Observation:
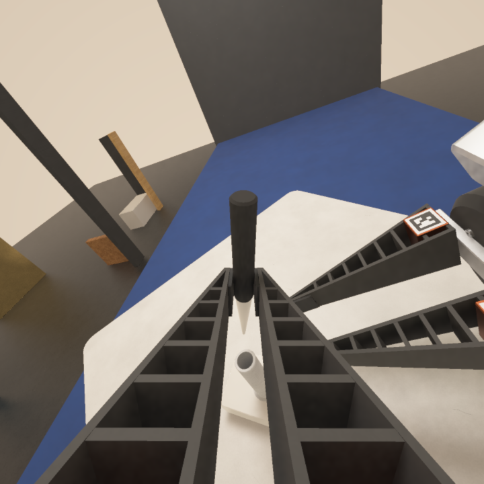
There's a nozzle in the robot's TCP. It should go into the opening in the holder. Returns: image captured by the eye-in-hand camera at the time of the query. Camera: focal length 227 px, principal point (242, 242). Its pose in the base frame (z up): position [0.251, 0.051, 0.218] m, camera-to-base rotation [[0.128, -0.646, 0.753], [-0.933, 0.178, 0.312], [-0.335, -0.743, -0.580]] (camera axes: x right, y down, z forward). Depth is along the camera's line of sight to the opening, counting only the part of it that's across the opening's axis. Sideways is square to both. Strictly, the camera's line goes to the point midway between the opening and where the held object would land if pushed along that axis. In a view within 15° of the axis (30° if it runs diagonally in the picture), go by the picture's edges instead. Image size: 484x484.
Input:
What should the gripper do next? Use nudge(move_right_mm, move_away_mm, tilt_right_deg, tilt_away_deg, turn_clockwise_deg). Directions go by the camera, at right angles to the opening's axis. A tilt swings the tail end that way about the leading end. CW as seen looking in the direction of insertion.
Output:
nudge(-9.9, -14.6, -14, 14, 0)
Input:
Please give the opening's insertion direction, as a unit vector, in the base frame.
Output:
[0.00, 0.00, -1.00]
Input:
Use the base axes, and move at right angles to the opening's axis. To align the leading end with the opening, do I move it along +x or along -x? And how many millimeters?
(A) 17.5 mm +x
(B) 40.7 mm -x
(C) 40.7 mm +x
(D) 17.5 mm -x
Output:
D
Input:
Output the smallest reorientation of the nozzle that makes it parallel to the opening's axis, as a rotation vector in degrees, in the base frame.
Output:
[-20, 1, 0]
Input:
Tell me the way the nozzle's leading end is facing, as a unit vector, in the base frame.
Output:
[0.02, 0.33, -0.94]
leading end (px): (243, 333)
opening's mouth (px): (244, 360)
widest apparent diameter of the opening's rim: 18 px
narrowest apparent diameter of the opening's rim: 15 px
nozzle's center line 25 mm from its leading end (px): (243, 315)
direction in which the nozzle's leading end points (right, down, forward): [0.01, 0.74, 0.67]
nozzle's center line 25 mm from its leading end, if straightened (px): (231, 314)
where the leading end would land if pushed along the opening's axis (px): (245, 335)
